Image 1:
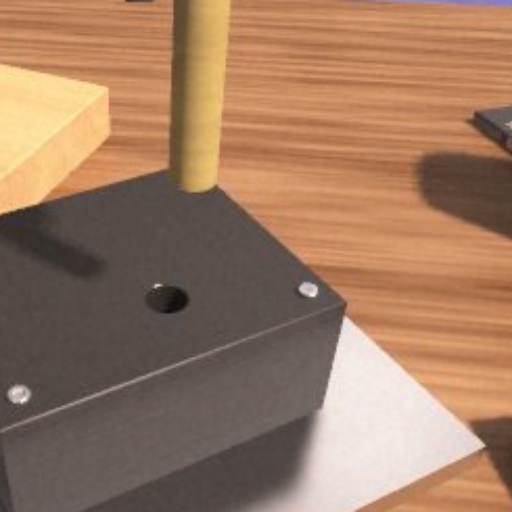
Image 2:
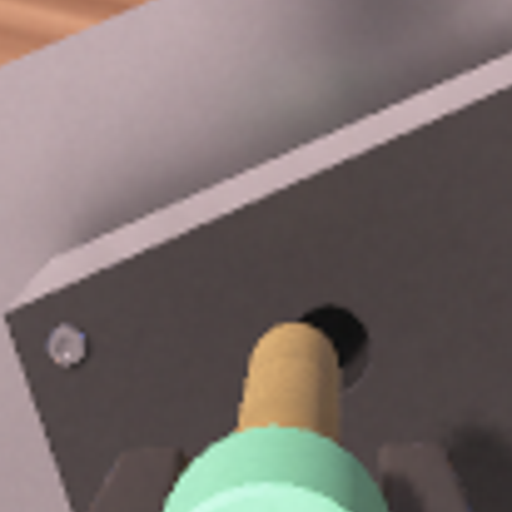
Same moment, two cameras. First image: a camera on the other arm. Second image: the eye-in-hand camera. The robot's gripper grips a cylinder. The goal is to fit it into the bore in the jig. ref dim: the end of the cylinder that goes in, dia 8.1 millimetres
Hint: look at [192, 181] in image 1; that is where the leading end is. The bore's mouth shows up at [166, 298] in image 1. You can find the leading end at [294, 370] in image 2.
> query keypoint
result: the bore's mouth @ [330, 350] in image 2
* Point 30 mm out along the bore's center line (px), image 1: [170, 165]
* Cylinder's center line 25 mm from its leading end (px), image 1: [200, 34]
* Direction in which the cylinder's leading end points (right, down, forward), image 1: [0.01, 0.77, 0.64]
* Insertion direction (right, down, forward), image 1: [0.01, 0.76, 0.65]
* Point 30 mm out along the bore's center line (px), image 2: [328, 431]
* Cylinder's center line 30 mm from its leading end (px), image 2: [283, 478]
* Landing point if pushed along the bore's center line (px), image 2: [301, 299]
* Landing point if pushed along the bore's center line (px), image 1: [184, 314]
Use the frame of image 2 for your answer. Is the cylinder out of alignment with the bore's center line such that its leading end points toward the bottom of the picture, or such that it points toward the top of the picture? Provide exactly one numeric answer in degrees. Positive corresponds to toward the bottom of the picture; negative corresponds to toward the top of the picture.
-0.4
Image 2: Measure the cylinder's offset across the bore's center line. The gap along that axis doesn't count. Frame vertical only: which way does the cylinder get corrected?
Toward the bottom
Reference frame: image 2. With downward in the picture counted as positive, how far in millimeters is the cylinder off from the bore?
-5.0 mm
